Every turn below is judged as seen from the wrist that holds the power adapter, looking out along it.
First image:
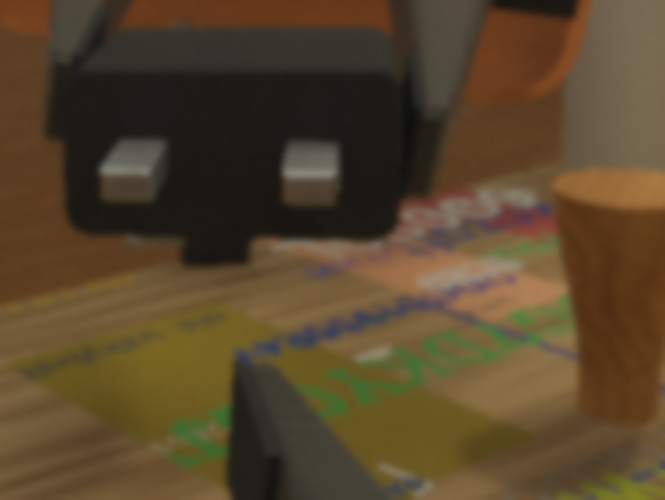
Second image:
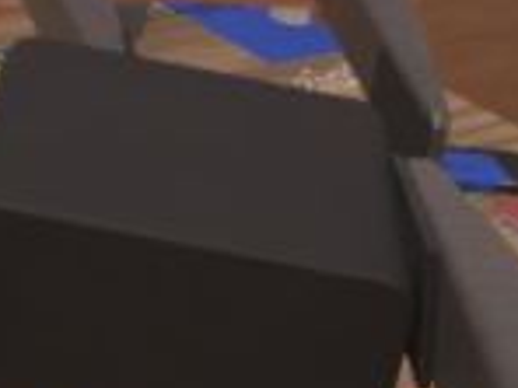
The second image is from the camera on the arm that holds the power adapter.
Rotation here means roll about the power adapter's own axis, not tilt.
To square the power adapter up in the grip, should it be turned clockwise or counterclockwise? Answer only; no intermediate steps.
Counterclockwise
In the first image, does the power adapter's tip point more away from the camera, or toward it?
Toward
